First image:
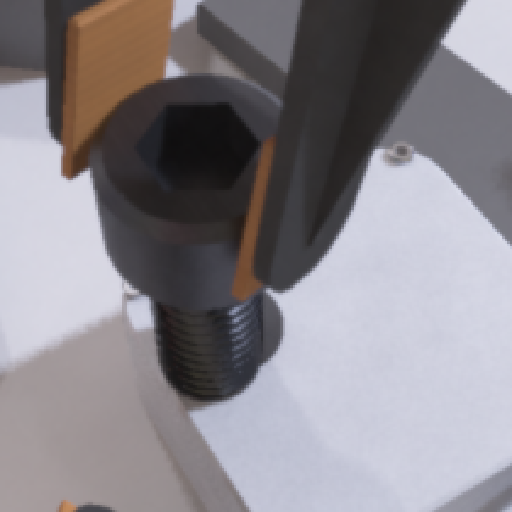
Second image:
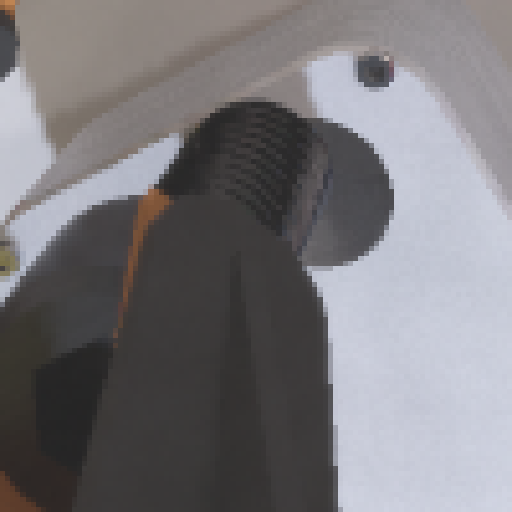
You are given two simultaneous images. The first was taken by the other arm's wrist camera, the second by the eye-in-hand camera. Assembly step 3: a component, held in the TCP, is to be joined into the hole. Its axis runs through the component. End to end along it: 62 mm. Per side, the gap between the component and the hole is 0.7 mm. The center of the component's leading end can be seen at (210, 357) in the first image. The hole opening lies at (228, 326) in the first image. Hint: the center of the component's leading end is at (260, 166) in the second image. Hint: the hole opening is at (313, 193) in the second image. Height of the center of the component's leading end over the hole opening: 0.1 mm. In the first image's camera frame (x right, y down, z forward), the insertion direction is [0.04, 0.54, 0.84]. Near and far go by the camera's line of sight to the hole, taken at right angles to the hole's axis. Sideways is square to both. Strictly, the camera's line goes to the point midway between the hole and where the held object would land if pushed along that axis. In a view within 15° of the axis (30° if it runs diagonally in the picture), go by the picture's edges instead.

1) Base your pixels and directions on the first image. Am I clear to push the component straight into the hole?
Not yet. Move the component 3.6 mm to the right and 6.8 mm away from the viewer. Then push it straight in.
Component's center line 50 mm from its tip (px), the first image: (200, 197)
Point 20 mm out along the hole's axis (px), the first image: (226, 268)
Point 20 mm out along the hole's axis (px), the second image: (277, 262)
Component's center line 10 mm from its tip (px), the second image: (241, 198)
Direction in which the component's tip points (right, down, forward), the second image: [0.22, -0.26, 0.94]
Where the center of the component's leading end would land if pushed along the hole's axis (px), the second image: (260, 166)
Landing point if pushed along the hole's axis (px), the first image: (210, 358)
